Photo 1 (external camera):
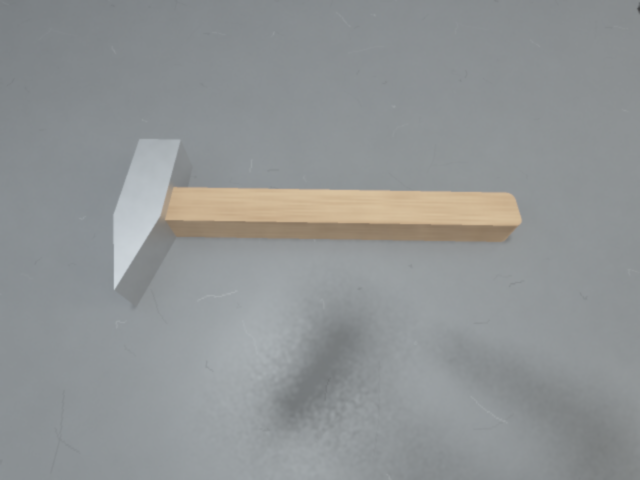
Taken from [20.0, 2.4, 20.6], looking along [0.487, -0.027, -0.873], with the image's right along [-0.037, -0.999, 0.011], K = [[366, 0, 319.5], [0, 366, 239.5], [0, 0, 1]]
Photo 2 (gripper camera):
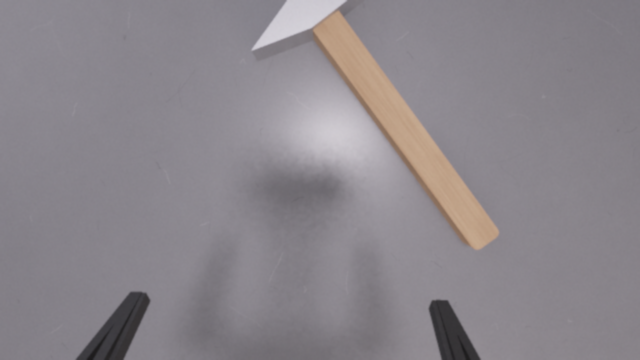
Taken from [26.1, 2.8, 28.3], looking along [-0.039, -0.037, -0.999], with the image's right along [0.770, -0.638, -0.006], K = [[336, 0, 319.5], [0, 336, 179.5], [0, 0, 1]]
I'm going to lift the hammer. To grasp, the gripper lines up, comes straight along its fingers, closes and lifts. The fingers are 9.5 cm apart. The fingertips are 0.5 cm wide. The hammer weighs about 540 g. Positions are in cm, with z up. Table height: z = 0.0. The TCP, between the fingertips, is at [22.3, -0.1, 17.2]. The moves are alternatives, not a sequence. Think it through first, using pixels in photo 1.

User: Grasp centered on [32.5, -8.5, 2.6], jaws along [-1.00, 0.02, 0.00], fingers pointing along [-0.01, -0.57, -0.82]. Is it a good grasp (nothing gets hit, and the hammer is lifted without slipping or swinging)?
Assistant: Open fingertips: [472, 141] and [510, 271]
Their height above the table: 2.6 cm
Way in: clear.
Between the pads: nothing. They close 0.5 cm short of it.
Answer: No.

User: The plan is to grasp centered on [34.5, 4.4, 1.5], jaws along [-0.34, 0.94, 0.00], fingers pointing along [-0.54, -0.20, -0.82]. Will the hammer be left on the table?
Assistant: Open fingertips: [204, 211] and [344, 167]
Their height above the table: 1.5 cm
Way in: a finger hits the hammer at [192, 201].
Answer: Yes.
